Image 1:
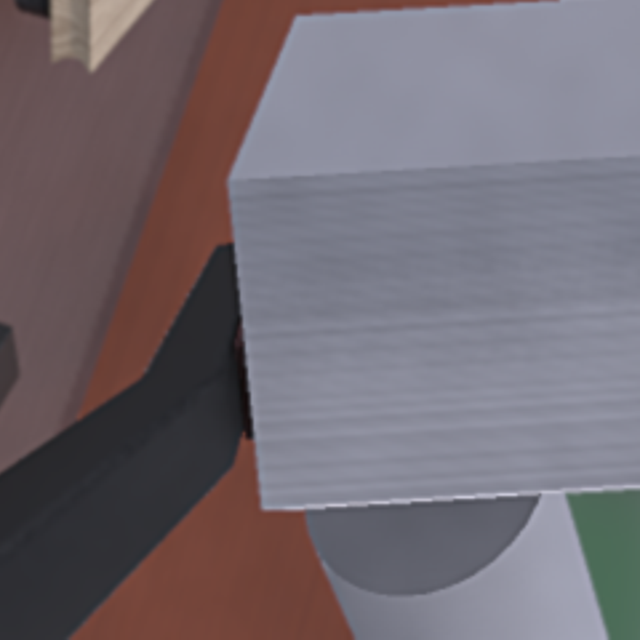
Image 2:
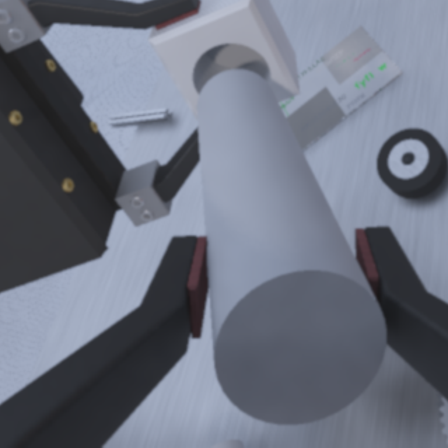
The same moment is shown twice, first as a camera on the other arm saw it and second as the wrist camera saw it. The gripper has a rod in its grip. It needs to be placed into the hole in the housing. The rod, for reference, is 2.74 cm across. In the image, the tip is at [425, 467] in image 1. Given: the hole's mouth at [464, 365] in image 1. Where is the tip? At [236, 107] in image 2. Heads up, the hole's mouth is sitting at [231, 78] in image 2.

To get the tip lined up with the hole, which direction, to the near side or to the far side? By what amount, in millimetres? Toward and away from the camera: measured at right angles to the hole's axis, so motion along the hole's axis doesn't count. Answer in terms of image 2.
near side, 4.3 mm
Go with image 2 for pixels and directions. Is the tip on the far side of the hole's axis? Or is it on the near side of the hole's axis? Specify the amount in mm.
far side, 4.3 mm
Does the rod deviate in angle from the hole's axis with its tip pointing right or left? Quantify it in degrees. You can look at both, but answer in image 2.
left, 6°
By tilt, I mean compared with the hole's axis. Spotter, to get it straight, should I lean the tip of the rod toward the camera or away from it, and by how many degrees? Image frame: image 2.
Toward the camera, 15°
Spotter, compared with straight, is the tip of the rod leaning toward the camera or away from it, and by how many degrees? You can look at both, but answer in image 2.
Away from the camera, 15°
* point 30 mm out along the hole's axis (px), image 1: [479, 603]
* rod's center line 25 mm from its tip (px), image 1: [477, 608]
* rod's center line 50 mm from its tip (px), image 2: [253, 168]
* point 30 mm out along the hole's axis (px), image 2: [227, 126]
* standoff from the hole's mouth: 12.1 mm
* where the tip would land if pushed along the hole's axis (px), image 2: [237, 88]
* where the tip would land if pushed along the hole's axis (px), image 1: [418, 368]
